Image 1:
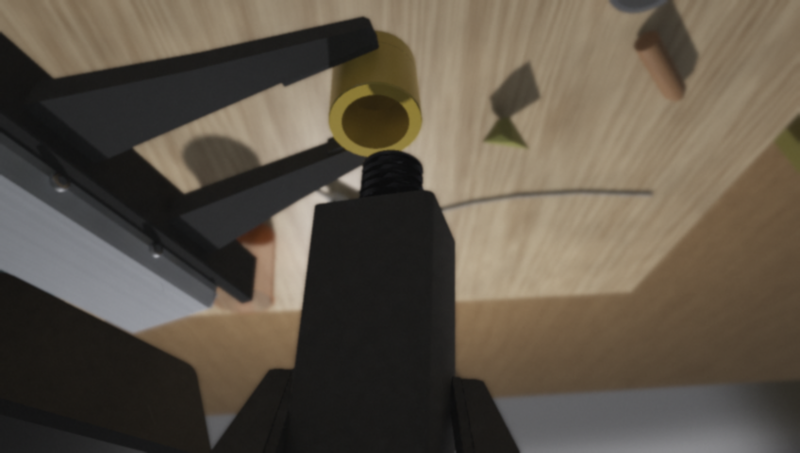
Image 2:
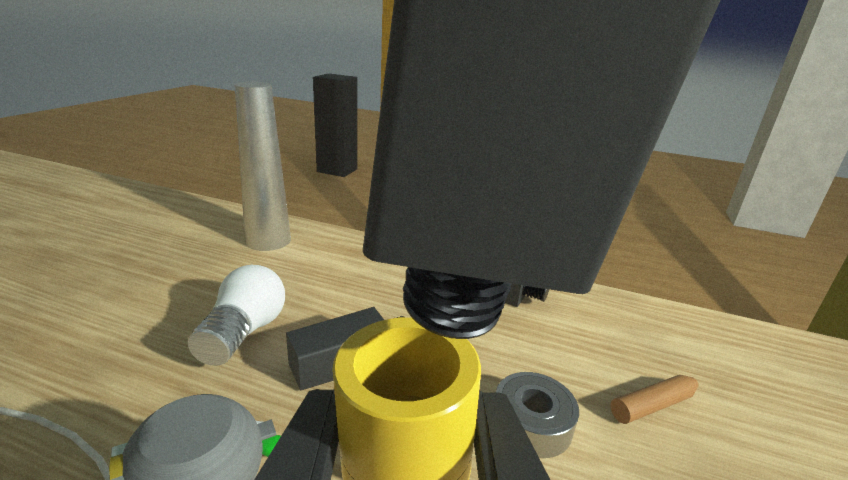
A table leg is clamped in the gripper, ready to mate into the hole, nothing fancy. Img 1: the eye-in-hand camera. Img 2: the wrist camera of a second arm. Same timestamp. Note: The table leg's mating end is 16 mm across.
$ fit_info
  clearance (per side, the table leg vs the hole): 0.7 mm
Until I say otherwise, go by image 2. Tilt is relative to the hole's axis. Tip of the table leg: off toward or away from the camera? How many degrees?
Away, 8°

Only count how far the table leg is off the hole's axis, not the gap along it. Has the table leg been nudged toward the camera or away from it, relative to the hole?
Away from it

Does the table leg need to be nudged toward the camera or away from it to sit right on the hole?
Toward it

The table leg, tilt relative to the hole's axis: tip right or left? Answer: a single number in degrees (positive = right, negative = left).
-8
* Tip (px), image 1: (392, 167)
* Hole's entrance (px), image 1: (375, 123)
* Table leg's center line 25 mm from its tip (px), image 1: (387, 259)
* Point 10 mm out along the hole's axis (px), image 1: (376, 150)
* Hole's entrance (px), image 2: (407, 360)
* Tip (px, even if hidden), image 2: (451, 303)
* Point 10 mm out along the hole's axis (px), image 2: (407, 310)
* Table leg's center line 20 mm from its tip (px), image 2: (479, 193)
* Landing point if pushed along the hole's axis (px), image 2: (448, 353)
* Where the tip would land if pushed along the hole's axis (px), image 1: (391, 140)
